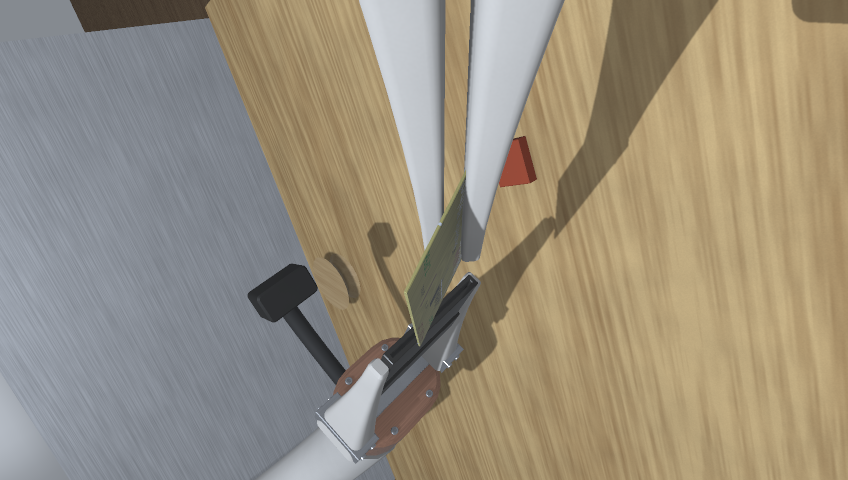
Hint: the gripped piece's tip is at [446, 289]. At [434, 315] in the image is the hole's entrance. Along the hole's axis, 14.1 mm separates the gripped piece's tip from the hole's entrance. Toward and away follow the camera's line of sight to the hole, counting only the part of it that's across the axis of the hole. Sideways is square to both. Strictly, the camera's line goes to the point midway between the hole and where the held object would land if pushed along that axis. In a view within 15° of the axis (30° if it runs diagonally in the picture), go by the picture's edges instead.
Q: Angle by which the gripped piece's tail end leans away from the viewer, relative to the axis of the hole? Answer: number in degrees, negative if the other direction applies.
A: -17
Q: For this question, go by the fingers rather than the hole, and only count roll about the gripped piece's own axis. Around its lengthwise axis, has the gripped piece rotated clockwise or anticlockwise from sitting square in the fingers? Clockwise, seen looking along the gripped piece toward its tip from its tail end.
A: clockwise
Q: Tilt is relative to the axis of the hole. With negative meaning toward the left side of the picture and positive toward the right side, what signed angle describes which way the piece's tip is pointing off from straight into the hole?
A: +7°
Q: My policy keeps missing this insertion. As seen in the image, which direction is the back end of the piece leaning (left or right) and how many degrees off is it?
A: Left, 7 degrees
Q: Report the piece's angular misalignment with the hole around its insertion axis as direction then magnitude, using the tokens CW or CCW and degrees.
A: CCW 19
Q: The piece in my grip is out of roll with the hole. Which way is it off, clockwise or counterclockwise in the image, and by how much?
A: Counterclockwise, by 19°.
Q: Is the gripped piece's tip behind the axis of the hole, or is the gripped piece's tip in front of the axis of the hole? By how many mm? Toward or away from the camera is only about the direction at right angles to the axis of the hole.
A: 6.8 mm behind
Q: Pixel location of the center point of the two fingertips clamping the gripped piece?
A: [452, 253]
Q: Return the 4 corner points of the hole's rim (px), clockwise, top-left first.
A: [392, 353], [468, 281], [470, 283], [394, 355]
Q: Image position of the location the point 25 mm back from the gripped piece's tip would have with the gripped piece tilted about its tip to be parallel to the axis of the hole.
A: [463, 261]
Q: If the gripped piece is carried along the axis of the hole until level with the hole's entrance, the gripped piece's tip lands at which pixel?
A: [438, 302]
